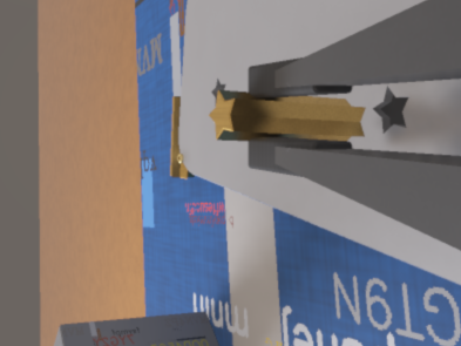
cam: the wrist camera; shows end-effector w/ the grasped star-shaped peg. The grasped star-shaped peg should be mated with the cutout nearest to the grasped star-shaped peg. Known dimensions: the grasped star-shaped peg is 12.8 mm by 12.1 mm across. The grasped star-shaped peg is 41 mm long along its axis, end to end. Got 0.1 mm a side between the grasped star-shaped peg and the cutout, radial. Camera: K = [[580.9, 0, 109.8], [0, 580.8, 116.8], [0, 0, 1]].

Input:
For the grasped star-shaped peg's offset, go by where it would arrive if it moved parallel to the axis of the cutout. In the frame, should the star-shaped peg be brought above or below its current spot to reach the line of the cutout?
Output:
Above
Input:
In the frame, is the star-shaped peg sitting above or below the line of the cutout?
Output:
Below
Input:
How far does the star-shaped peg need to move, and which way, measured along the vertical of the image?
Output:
3.4 mm toward the top
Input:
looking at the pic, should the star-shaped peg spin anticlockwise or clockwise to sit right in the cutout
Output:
clockwise
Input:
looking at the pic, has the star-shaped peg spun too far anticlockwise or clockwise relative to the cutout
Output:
anticlockwise
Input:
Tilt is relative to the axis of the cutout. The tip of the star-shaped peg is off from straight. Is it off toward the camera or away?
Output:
away
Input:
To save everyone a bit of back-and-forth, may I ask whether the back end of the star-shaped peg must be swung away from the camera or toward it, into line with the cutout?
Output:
Away
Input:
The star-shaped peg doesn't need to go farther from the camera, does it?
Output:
No, it doesn't.
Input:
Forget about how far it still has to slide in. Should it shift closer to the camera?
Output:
Yes
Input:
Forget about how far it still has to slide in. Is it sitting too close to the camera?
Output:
No
